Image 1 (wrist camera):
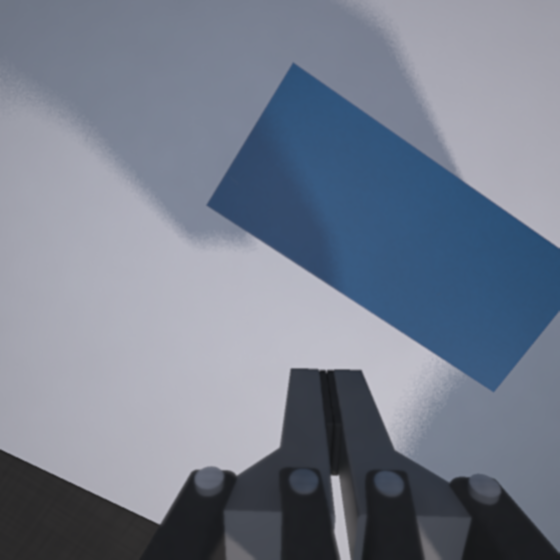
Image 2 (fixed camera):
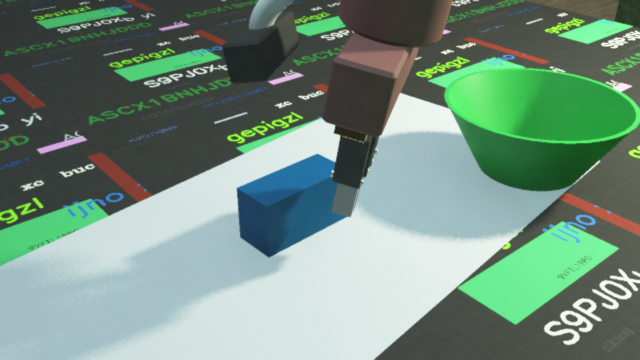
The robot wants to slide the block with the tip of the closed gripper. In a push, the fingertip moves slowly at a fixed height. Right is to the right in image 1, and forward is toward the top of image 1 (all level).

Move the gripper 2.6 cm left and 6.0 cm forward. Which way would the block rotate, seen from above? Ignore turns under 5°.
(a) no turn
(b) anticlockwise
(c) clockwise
c

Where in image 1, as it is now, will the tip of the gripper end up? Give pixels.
[213, 139]

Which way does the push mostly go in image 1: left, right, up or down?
up

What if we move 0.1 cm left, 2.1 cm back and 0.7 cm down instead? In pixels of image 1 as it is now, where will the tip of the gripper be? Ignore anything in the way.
[319, 452]

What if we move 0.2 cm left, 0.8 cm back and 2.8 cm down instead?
[310, 375]

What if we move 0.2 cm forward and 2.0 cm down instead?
[319, 355]

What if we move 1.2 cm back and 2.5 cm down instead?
[317, 391]

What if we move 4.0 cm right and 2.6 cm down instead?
[447, 356]

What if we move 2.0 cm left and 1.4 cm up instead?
[239, 420]
